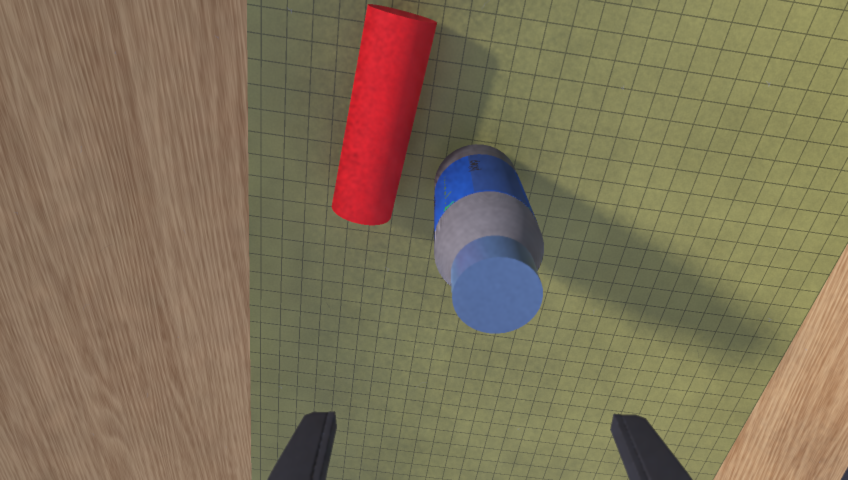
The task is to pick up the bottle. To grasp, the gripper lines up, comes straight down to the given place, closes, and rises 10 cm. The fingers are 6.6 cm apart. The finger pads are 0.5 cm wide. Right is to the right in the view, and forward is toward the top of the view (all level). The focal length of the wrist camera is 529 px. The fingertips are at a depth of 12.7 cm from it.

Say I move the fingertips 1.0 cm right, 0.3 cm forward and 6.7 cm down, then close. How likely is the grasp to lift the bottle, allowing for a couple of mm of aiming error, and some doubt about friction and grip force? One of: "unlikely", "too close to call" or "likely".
too close to call
